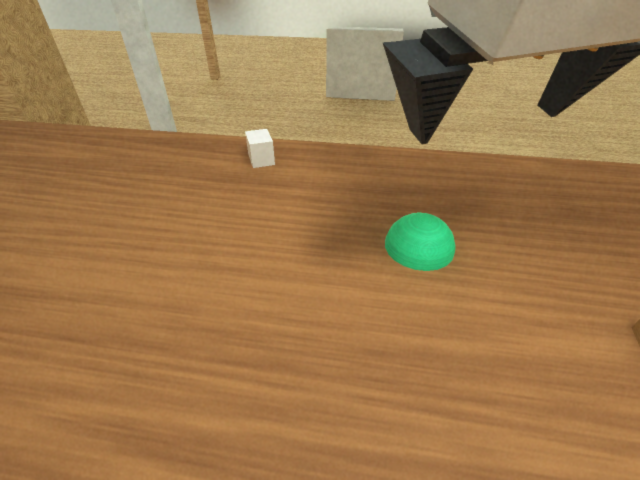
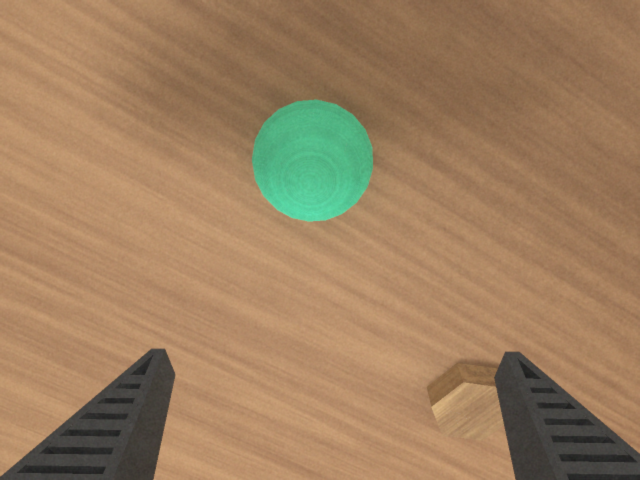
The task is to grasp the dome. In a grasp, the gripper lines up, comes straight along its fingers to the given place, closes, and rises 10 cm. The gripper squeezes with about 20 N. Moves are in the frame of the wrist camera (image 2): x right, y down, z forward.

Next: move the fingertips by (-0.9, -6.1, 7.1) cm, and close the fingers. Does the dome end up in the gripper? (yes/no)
no

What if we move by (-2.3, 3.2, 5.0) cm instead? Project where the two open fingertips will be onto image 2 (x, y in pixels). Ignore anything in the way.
(150, 411) and (388, 414)

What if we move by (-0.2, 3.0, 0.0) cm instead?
(164, 468) and (493, 473)

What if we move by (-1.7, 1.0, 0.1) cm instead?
(111, 395) and (437, 399)

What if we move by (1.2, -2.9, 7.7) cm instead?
(251, 251) and (460, 251)
